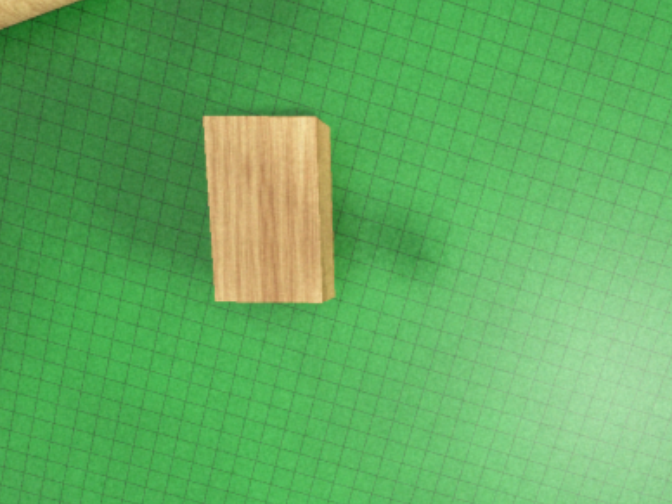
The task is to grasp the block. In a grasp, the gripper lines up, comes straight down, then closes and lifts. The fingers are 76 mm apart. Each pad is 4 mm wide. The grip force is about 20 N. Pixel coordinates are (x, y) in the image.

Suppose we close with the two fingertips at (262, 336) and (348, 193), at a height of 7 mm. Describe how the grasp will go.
It slips out as the fingers close.
